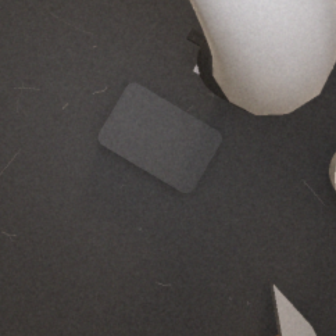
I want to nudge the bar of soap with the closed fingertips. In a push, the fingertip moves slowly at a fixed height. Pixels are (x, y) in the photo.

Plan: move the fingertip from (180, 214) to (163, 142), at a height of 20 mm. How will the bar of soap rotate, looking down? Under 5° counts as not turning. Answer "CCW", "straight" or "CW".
CCW
